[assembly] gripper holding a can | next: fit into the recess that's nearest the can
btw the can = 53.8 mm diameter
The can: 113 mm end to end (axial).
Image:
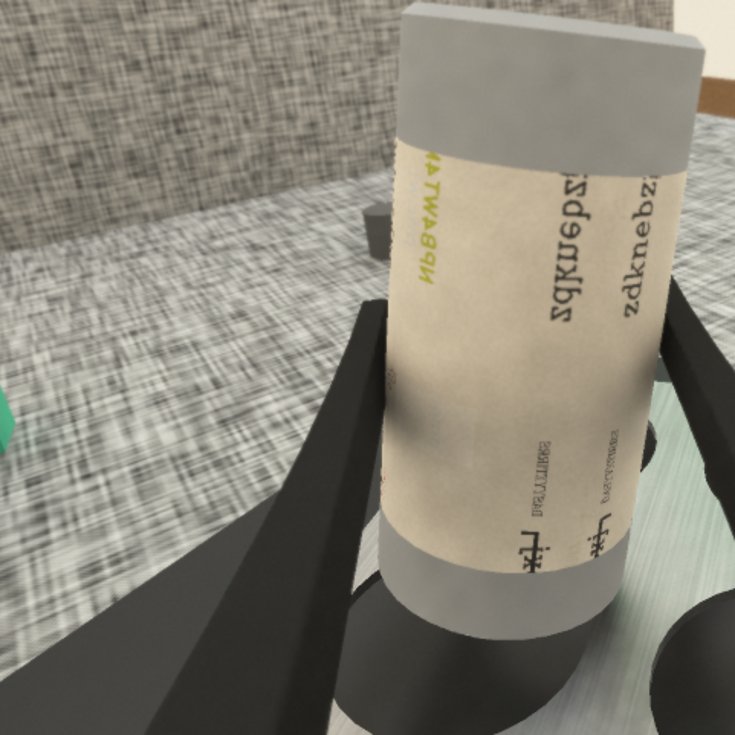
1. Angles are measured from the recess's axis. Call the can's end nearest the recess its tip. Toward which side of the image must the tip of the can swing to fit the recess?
Right
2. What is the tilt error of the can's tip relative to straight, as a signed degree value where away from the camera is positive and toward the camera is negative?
-3.8°
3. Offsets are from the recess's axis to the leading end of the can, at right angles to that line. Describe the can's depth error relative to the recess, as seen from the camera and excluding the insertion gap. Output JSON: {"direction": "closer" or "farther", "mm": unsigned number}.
{"direction": "farther", "mm": 7.0}
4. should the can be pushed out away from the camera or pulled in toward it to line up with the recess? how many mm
pulled in toward the camera, 7.0 mm
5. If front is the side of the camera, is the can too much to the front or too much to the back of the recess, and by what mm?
Too much to the back, 7.0 mm.
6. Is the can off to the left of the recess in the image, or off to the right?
It's off to the right.
